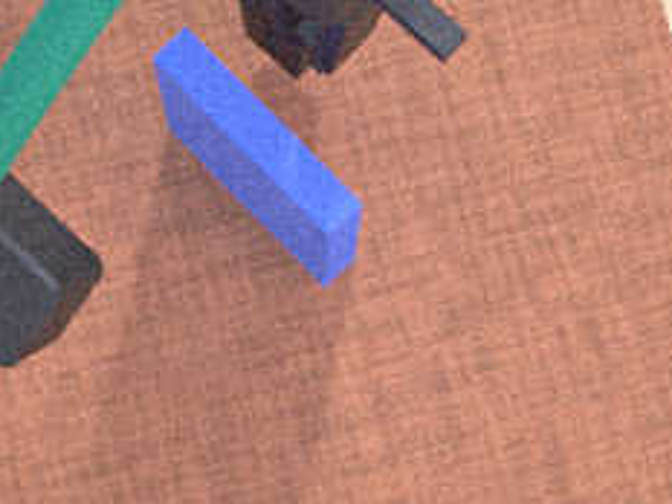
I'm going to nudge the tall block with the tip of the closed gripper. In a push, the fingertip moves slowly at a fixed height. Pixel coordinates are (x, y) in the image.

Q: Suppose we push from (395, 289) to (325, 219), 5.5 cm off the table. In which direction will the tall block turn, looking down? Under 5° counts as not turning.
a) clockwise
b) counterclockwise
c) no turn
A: c
